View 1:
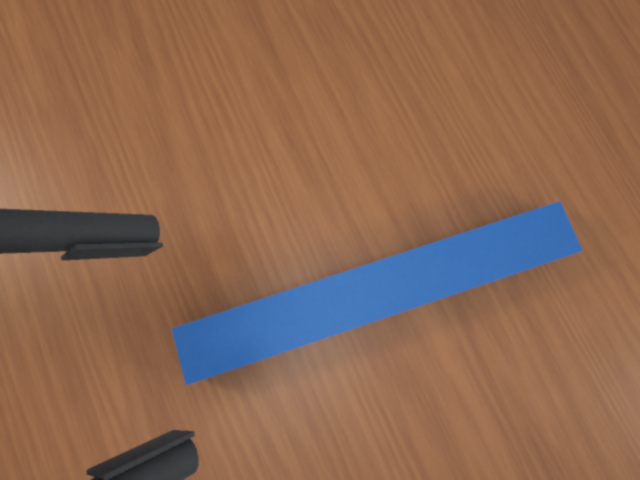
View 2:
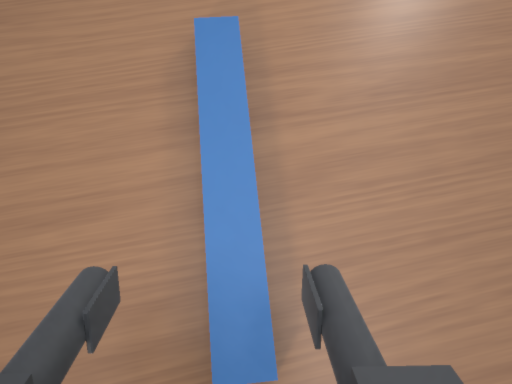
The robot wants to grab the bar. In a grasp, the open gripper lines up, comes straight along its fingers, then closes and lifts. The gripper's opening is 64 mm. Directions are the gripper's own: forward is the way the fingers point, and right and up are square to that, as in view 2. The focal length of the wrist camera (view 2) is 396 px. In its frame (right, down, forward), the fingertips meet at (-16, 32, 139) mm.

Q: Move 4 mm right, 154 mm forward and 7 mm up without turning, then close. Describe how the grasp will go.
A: It's held firmly, and lifts cleanly.

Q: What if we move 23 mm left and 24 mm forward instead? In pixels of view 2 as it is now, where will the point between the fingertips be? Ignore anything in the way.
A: (158, 252)

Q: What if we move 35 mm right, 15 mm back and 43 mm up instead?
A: (325, 175)
